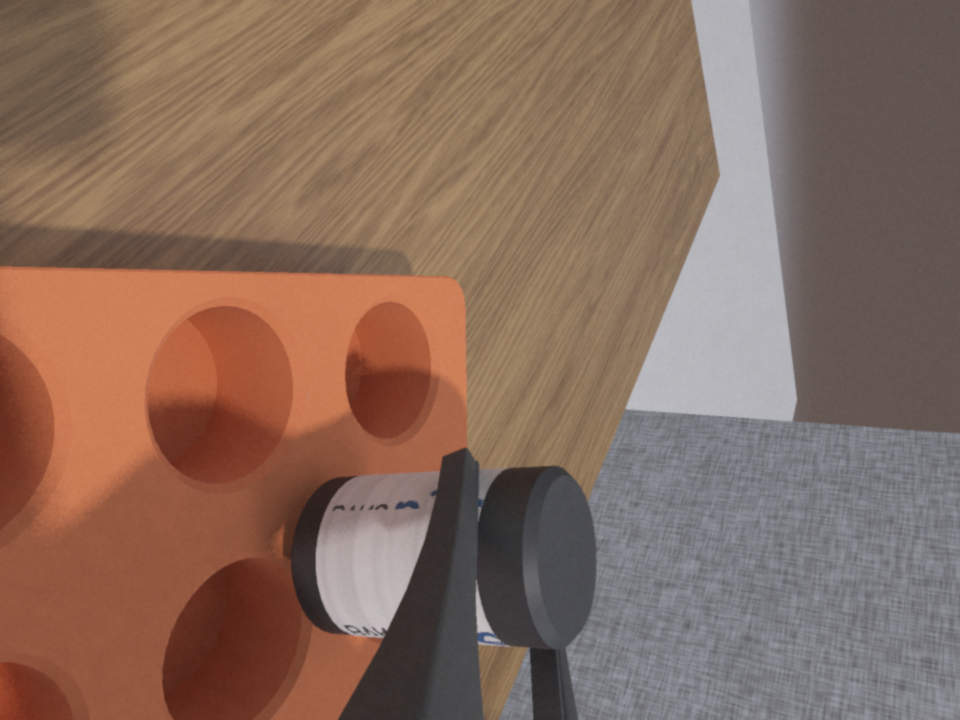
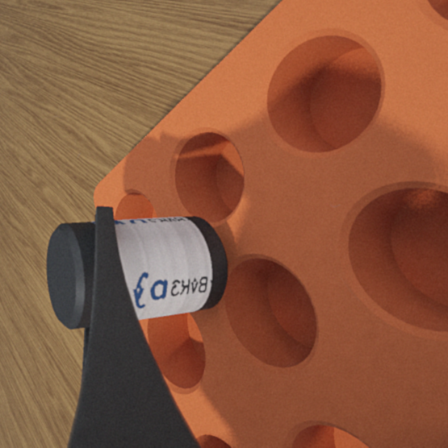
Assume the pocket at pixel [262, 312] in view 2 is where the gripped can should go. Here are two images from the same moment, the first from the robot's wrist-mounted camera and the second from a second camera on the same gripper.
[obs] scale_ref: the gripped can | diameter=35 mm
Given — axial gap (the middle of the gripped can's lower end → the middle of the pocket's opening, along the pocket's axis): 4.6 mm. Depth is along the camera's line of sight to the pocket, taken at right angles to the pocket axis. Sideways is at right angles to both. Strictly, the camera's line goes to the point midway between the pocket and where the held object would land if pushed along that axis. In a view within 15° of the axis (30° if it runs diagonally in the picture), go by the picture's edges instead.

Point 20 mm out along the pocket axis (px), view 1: x=314, y=671
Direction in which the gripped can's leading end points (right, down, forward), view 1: [-0.88, 0.11, 0.46]
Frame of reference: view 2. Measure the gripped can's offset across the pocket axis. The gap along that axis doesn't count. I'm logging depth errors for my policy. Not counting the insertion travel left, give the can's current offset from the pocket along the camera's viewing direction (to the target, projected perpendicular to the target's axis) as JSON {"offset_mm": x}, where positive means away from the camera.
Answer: {"offset_mm": 17.0}
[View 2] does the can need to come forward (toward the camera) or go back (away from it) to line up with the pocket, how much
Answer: forward, 17.0 mm
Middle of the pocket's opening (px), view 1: x=244, y=647
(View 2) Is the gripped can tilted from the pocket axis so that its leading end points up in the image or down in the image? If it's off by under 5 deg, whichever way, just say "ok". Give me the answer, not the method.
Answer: ok
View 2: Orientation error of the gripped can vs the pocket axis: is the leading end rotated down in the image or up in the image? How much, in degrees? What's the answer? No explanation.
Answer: Down, 3.6 deg
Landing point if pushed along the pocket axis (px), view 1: x=322, y=549
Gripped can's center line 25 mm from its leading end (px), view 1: x=428, y=553
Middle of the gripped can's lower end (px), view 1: x=337, y=553
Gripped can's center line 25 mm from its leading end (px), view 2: x=144, y=266
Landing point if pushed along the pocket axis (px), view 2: x=209, y=259
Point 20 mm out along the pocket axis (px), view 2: x=222, y=323
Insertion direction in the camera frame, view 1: [-0.85, -0.04, 0.53]
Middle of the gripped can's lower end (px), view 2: x=201, y=261
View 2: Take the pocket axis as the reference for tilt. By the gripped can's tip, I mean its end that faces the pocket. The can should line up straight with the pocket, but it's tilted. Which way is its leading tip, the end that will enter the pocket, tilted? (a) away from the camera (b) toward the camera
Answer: b
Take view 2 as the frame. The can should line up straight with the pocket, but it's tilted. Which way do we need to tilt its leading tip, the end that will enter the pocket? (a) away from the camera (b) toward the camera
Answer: a
